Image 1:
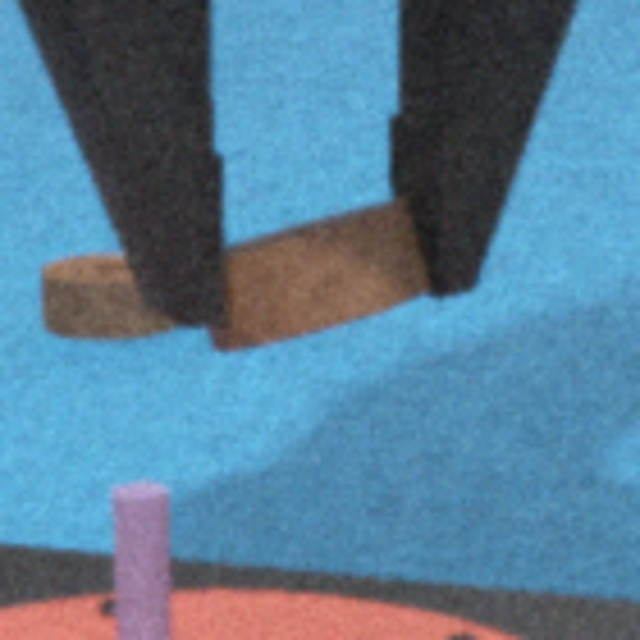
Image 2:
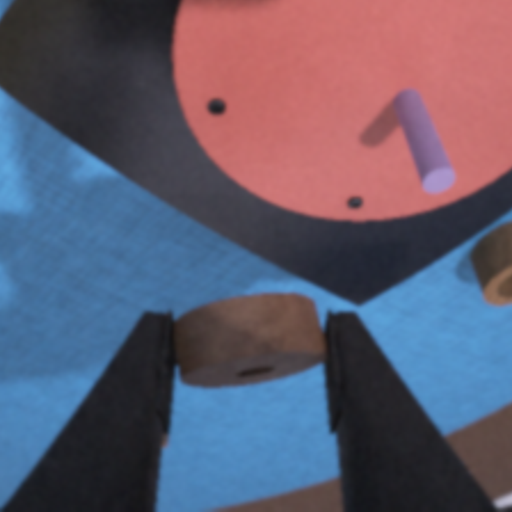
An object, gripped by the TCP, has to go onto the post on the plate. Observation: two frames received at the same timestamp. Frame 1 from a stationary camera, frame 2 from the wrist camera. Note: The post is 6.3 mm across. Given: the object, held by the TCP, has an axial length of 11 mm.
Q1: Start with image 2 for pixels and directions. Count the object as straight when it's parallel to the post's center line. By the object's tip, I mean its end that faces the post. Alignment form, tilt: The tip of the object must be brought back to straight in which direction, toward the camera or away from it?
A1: The tip must be brought back 15° away from the camera.
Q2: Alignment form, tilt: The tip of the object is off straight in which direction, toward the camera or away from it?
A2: The tip is off straight by 15° toward the camera.
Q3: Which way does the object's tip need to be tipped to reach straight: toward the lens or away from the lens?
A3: Away from the lens, by 15°.
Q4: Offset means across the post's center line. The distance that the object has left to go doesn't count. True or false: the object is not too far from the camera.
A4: False
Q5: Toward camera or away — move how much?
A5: 19.0 mm toward the camera.
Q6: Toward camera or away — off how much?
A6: 19.0 mm away from the camera.
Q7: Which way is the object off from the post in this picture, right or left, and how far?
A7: Left, 39.1 mm
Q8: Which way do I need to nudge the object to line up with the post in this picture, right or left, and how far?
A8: Right, 39.1 mm
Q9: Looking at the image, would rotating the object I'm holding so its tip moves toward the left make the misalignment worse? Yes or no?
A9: Yes
